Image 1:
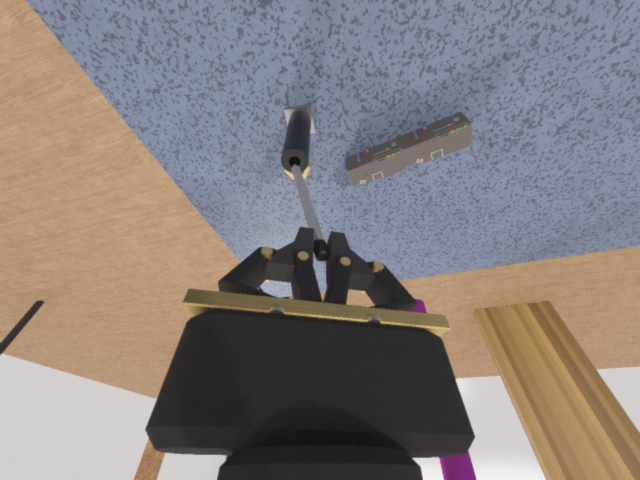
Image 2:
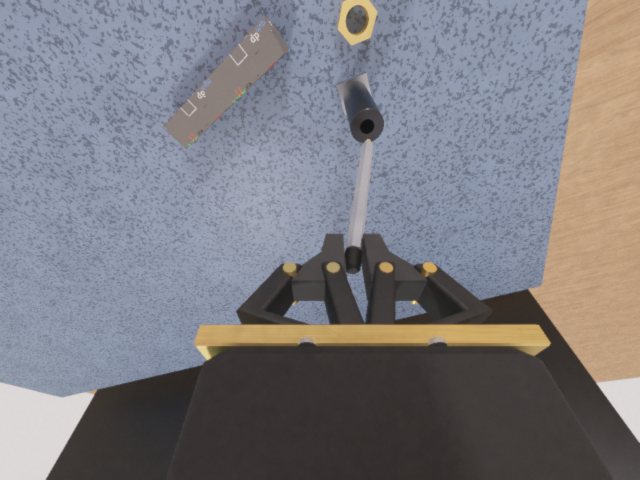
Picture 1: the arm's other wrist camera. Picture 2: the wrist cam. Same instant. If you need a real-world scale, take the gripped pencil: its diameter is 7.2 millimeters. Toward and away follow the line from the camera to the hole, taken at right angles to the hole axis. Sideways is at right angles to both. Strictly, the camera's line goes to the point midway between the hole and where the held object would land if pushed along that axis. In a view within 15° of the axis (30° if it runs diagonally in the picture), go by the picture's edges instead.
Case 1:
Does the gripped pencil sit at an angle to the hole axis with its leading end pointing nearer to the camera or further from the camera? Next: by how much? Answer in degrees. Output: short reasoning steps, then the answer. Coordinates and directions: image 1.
Leading end at x=294, y=164
50 mm back along its center line: x=305, y=199
If it were straight, that would be at x=288, y=206
The difference has a component of 8.3 px nearer to the camera
At about 1.26 px/mm, that's 8.3 / 1.26 = 6.6 mm
Its tail end leans asin(6.6 / 50) = 8° that way, so its leading end points further from the camera
Answer: 8° further
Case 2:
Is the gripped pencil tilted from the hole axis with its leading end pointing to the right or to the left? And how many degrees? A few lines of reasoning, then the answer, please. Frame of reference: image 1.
Leading end at x=294, y=164
50 mm back along its center line: x=305, y=199
If it were straight, that would be at x=288, y=206
The difference has a component of 15.3 px to the right
At about 1.62 px/mm, that's 15.3 / 1.62 = 9.4 mm
Its tail end leans asin(9.4 / 50) = 11° that way, so its leading end points to the left
Answer: 11° left
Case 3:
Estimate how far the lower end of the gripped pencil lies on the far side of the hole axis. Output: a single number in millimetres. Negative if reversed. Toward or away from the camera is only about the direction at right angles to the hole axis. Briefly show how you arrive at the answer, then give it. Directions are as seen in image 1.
Image 1: leading end at x=294, y=164, hole at x=294, y=161
Image 2: leading end at x=368, y=138, hole at x=367, y=126
Let g be the gap along the axis, d the offset away from image 1's camera, and s the offset to the right in image 1
s ≈ 0.0 mm
In image 1 it looks 2.1 mm out along the axis: 0.5 g + 0.86 d = 2.1
In image 2 it looks 7.0 mm out along the axis: 0.36 g - 0.83 d - 0.43 s = 7.0
Solving: g = 10.7 mm, d = -3.8 mm
Answer: -3.8
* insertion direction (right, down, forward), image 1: [0.00, -0.73, 0.68]
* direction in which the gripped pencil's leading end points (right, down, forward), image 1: [-0.21, -0.65, 0.73]
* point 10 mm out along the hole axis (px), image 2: x=369, y=132
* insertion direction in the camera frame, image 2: [0.00, -0.69, 0.73]
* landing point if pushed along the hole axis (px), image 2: x=366, y=132
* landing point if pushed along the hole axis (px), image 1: x=295, y=157
